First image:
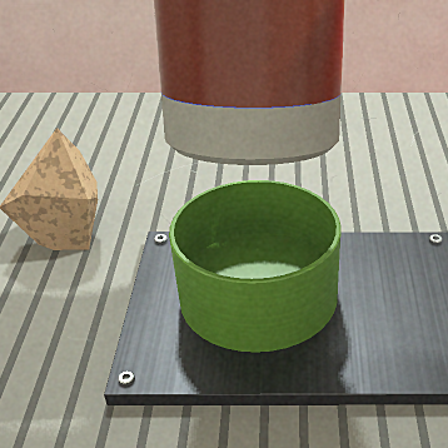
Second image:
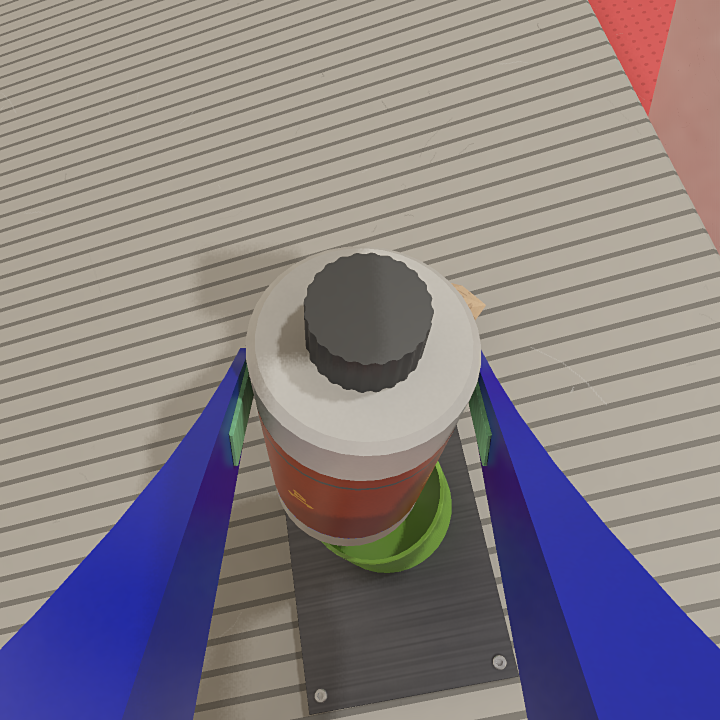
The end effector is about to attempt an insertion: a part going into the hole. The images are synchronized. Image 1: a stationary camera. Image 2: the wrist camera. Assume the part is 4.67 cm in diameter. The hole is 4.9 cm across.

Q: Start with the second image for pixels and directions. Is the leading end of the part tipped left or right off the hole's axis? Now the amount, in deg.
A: left, 16°

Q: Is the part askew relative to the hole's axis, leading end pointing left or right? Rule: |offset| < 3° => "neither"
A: left

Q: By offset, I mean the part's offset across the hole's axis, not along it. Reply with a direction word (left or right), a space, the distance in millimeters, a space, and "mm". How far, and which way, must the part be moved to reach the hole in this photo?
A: right 2.2 mm

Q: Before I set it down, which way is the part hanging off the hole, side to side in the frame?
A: Left

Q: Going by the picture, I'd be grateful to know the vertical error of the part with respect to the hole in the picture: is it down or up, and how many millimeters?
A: Down, 1.0 mm

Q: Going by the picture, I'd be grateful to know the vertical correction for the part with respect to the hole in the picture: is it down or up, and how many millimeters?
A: Up, 1.0 mm

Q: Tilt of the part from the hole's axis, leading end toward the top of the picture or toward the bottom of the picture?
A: down

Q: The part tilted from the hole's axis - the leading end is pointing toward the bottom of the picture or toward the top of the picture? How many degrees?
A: down, 2°
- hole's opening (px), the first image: [255, 225]
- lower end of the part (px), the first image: [253, 143]
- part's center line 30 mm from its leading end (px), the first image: [250, 24]
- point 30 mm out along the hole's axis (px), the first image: [251, 136]
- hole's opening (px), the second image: [372, 489]
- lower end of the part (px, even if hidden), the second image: [347, 473]
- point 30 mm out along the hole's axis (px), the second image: [354, 469]
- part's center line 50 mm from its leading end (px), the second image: [355, 417]
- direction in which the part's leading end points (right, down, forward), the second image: [-0.05, 0.44, 0.90]
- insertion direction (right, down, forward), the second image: [0.22, 0.40, 0.89]
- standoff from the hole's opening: 29.1 mm
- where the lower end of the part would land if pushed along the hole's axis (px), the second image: [366, 493]
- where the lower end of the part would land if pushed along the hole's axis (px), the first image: [257, 230]

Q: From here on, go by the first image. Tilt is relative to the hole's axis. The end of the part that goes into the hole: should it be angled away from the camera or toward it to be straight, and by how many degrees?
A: Away from the camera, 16°
